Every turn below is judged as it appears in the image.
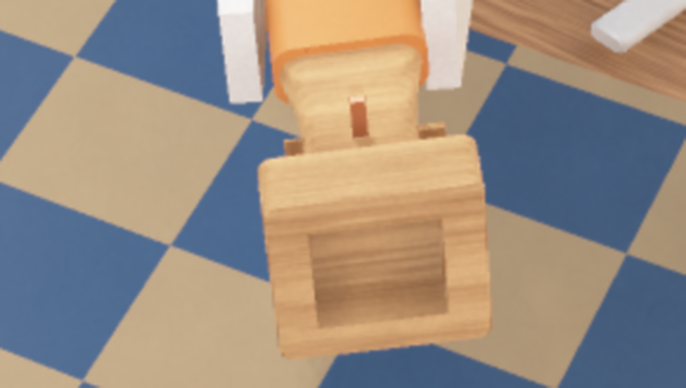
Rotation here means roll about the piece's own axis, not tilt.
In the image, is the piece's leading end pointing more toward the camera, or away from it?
toward
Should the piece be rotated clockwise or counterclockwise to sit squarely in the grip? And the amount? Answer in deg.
0°
